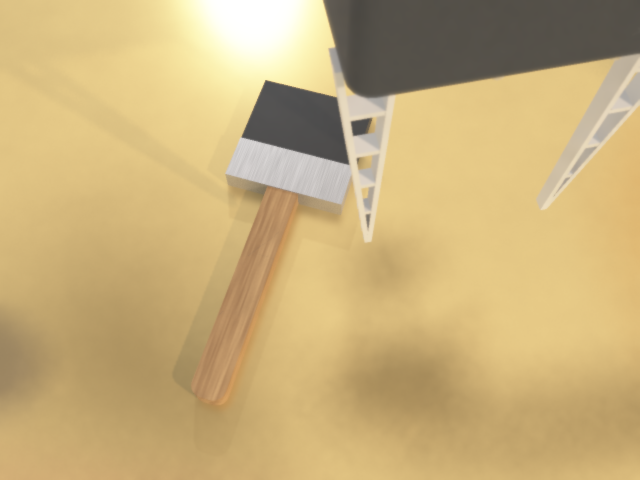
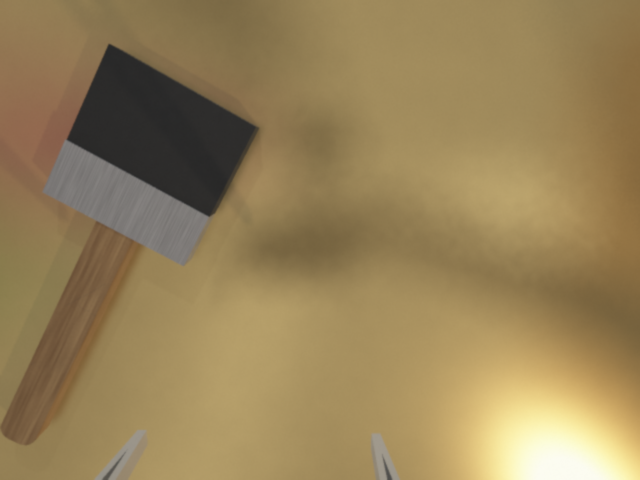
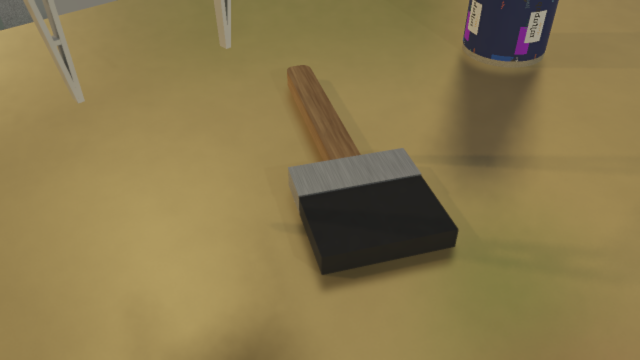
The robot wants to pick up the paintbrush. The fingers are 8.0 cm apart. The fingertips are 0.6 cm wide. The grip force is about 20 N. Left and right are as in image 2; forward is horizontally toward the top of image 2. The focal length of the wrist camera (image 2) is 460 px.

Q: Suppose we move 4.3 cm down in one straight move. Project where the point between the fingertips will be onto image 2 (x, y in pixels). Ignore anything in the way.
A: [271, 379]

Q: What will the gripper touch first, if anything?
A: Nothing
